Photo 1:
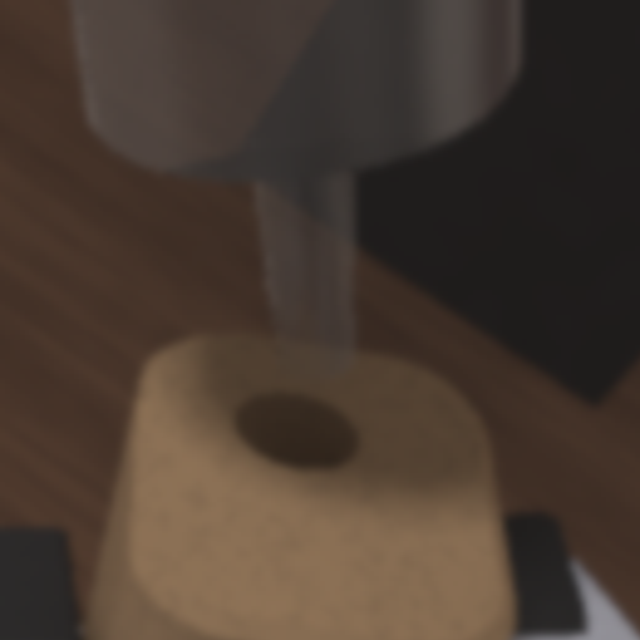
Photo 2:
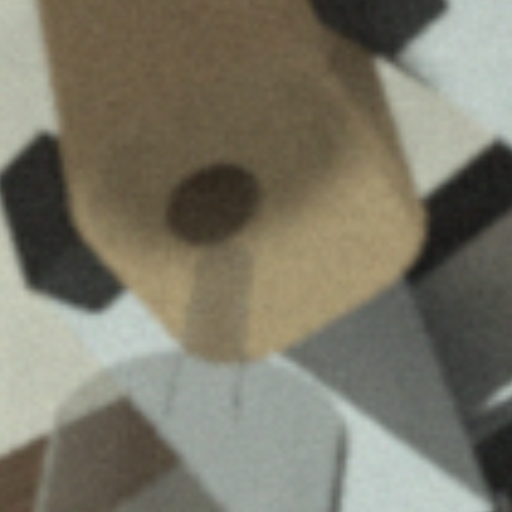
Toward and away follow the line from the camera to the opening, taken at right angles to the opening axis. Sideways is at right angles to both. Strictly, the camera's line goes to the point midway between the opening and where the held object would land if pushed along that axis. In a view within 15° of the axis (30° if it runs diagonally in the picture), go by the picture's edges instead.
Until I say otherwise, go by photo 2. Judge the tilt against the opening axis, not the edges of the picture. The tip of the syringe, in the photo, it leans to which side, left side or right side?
right
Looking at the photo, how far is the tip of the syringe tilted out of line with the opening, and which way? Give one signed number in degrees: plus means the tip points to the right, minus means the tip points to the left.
16°
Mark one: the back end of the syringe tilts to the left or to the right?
left
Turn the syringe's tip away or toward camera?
away
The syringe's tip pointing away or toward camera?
toward
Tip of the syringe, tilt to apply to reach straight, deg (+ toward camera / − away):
-4°
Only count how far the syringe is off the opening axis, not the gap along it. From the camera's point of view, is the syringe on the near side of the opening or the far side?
The far side.
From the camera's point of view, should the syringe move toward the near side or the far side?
Toward the near side.
